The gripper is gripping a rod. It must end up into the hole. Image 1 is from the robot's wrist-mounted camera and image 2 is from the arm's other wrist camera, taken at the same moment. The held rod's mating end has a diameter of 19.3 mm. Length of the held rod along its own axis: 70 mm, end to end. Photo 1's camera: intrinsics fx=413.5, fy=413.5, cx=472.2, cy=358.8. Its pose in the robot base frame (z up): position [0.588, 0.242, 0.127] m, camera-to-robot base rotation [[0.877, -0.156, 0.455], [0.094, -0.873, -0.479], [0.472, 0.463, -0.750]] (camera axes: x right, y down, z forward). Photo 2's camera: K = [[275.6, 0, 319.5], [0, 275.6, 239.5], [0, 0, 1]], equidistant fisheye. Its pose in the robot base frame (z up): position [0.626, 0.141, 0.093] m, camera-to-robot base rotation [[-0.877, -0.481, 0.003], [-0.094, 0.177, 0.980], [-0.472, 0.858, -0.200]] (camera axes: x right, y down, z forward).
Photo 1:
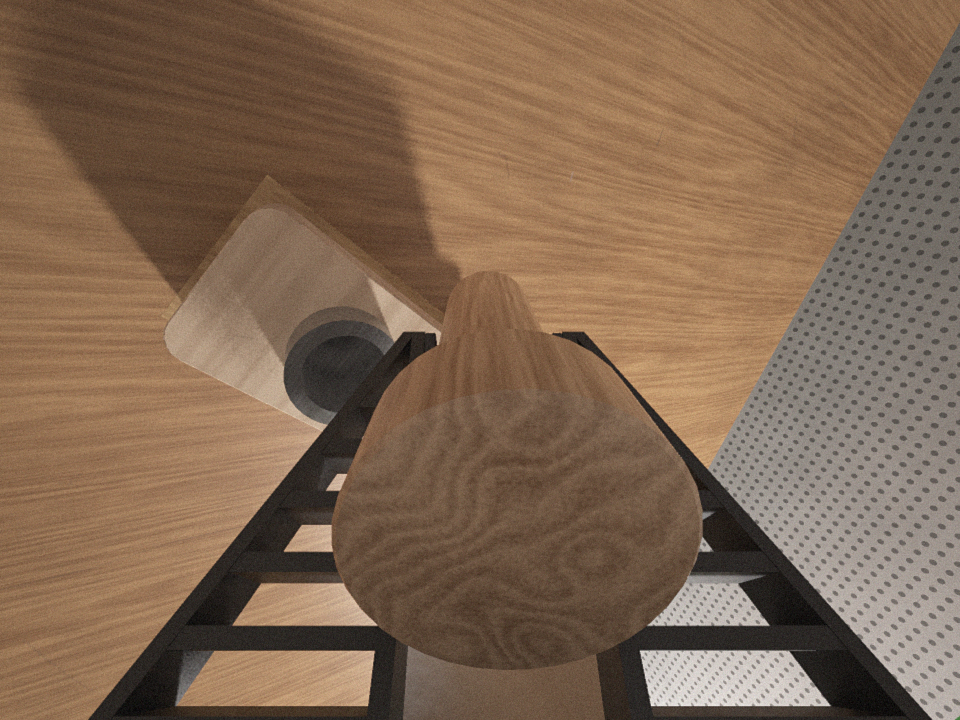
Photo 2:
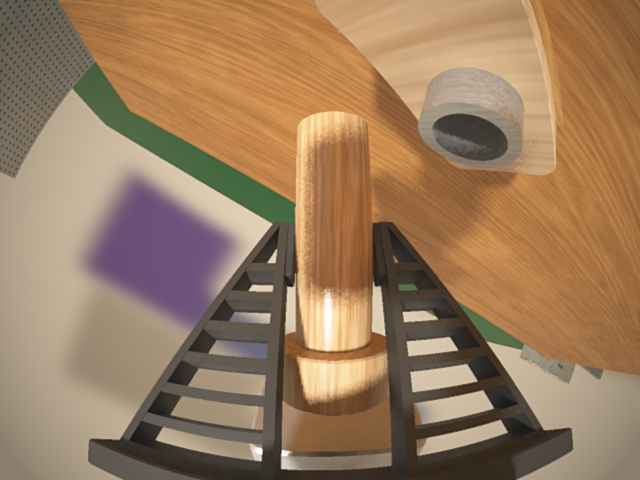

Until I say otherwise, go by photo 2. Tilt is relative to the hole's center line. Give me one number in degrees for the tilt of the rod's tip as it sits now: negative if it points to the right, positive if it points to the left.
+20.3°
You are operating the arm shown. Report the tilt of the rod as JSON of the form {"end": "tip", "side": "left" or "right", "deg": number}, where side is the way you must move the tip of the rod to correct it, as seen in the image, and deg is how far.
{"end": "tip", "side": "right", "deg": 20.3}
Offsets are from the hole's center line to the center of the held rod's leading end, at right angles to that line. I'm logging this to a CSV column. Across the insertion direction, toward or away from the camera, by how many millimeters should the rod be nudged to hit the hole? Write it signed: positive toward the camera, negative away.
9
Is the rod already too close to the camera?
No
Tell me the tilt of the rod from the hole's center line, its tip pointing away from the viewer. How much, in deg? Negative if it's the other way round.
-3.0
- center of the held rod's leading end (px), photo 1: (487, 311)
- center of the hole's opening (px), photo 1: (346, 375)
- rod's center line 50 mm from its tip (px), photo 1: (500, 425)
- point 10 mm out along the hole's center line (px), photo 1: (350, 394)
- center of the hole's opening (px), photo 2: (469, 139)
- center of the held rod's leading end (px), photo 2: (332, 129)
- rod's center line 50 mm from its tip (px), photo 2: (334, 318)
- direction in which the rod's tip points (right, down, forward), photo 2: [0.00, -1.00, 0.08]
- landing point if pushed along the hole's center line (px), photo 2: (338, 114)
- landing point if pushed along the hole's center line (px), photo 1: (479, 306)
